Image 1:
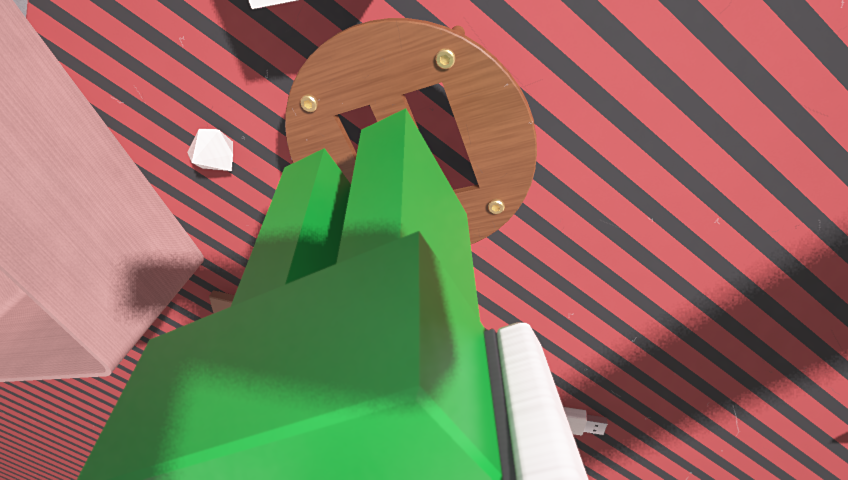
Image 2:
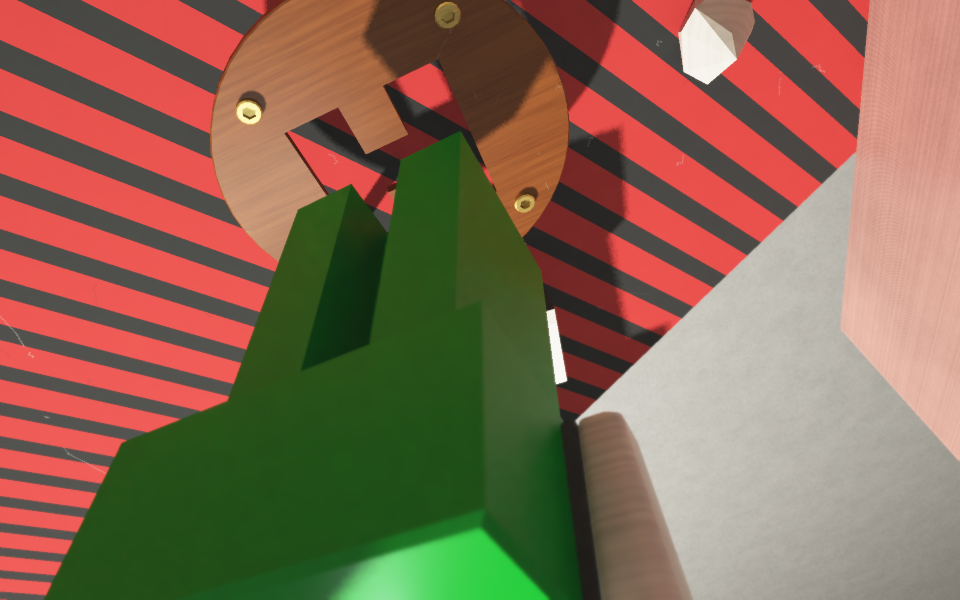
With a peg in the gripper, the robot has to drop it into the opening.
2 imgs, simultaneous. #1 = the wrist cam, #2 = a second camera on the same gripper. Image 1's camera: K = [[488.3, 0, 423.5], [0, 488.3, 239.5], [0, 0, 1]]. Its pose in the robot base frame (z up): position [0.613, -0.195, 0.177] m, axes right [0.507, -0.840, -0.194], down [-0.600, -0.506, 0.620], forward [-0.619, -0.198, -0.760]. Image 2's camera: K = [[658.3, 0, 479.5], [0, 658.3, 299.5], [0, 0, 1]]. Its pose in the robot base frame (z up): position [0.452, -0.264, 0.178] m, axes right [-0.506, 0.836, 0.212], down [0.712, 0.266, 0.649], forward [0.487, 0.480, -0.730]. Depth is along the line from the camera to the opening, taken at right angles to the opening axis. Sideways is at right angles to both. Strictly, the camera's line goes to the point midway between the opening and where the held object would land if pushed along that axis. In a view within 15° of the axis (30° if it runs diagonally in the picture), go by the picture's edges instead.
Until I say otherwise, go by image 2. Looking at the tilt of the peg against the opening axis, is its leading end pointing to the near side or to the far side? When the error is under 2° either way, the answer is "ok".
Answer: Far side

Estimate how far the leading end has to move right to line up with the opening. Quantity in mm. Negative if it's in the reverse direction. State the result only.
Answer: -2

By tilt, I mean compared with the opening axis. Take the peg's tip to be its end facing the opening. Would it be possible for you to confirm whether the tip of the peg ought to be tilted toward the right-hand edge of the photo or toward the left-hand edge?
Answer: It ought to be tilted toward the left-hand edge.

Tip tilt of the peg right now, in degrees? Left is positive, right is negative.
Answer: -11°

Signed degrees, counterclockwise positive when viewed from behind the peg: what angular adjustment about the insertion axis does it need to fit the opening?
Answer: -6

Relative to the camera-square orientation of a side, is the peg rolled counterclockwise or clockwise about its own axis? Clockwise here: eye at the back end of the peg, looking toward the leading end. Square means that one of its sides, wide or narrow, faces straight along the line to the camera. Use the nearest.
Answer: Counterclockwise

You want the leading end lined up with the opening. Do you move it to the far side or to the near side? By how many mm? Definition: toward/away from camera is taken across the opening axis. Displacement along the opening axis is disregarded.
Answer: Near side, 3 mm

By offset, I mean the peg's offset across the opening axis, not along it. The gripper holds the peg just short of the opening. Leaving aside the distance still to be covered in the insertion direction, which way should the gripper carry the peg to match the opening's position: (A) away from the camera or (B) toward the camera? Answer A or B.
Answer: B
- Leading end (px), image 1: [379, 189]
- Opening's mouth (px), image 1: [407, 152]
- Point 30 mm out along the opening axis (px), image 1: [386, 199]
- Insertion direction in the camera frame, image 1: [0.19, -0.62, 0.76]
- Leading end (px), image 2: [424, 239]
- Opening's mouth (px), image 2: [398, 164]
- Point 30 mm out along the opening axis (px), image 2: [414, 230]
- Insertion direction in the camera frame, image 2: [-0.21, -0.65, 0.73]
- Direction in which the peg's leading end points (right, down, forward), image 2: [-0.01, -0.65, 0.76]
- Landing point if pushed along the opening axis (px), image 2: [407, 173]
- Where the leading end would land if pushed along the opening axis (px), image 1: [401, 144]

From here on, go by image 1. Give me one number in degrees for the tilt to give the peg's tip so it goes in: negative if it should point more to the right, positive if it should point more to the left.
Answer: -11°

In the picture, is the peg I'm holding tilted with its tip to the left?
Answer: Yes
